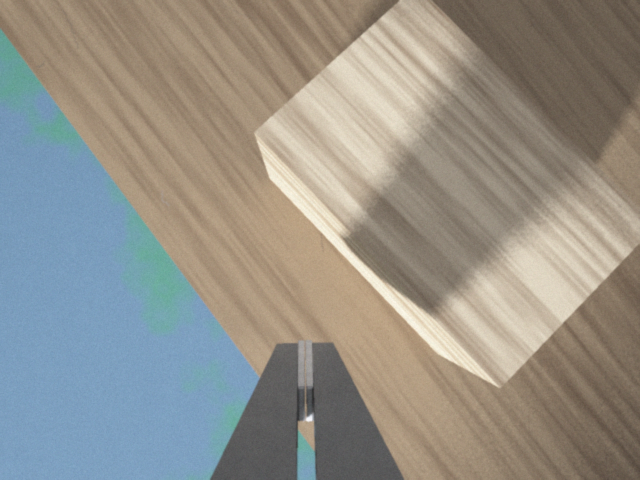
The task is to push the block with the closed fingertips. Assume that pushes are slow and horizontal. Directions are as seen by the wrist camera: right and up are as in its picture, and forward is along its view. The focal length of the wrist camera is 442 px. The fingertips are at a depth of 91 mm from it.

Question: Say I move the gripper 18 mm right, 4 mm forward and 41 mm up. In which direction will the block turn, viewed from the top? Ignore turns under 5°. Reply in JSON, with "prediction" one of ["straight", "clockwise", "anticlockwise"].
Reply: {"prediction": "clockwise"}

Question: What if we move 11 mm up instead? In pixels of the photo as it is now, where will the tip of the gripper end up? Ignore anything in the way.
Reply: (305, 303)

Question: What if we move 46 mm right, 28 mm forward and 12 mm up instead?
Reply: (480, 281)

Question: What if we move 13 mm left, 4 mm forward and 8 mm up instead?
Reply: (244, 315)

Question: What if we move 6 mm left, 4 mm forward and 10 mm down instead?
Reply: (279, 398)
